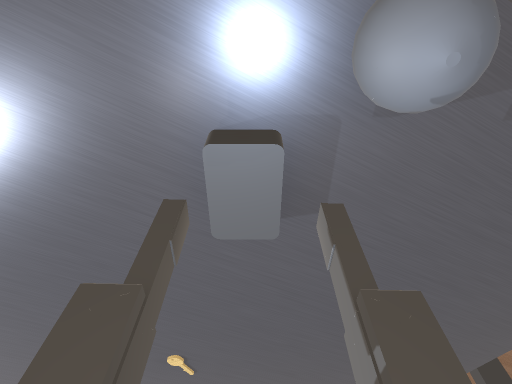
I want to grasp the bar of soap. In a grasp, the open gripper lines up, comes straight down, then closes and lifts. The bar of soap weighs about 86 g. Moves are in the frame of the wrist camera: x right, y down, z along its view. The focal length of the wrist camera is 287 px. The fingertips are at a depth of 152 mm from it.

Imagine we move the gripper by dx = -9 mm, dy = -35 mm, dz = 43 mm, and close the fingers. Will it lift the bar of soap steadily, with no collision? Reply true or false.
true

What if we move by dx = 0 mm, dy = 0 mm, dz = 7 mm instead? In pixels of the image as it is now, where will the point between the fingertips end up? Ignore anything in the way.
[253, 212]

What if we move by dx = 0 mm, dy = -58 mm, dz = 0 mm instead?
[253, 105]

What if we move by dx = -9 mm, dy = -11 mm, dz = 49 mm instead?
[241, 192]

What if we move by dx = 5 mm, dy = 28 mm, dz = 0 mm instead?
[262, 266]

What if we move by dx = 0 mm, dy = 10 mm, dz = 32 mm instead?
[253, 224]

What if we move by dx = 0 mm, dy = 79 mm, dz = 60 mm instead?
[254, 314]

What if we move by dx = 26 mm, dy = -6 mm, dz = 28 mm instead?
[295, 200]

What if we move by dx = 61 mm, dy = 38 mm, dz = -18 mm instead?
[383, 296]
